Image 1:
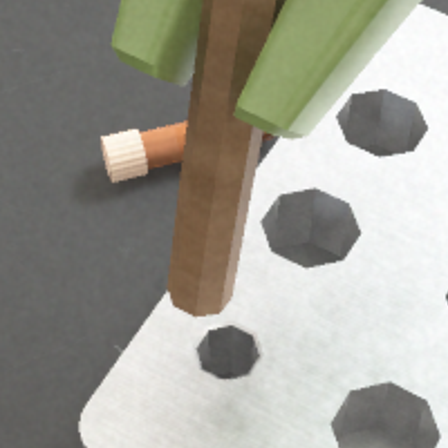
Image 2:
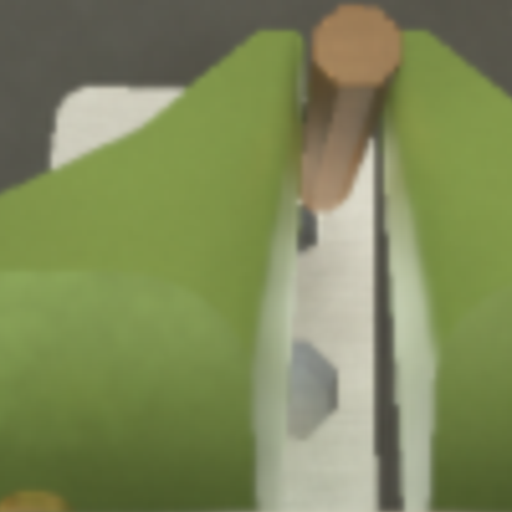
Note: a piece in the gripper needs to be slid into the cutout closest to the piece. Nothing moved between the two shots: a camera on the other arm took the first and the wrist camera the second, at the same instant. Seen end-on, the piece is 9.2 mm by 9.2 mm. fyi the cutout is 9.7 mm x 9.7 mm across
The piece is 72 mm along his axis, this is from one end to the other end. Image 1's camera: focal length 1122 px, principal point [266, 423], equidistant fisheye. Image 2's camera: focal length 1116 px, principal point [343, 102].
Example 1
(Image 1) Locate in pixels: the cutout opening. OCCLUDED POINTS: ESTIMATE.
[227, 350]

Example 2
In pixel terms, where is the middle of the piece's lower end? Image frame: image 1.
[199, 293]

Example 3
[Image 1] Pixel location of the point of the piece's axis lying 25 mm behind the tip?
[218, 171]

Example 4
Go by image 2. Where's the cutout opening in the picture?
[292, 227]

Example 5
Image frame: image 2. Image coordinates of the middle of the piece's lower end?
[322, 184]

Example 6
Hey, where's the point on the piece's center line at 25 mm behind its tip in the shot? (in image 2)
[331, 149]

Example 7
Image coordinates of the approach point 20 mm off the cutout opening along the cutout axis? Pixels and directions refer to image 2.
[298, 183]

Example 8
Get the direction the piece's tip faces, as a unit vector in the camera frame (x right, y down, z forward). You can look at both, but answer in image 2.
[-0.07, 0.28, 0.96]

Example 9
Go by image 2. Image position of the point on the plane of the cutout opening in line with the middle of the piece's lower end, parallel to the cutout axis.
[316, 219]

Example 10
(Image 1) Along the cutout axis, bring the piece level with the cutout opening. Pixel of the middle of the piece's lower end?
[200, 346]

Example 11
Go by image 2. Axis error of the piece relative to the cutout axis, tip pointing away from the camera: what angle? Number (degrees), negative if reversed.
+11

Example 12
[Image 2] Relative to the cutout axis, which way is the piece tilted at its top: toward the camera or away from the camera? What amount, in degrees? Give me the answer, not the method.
Toward, 11 degrees

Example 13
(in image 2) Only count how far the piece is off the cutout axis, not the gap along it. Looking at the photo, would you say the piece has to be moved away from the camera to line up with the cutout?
No

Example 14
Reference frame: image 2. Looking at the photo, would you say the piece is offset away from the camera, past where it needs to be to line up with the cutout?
Yes

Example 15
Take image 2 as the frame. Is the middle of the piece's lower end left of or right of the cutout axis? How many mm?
Right, 3.9 mm

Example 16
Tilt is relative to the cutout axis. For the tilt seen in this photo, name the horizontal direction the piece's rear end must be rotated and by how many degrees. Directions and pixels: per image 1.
Left, 6°

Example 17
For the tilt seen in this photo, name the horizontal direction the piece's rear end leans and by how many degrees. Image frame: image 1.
Right, 6°
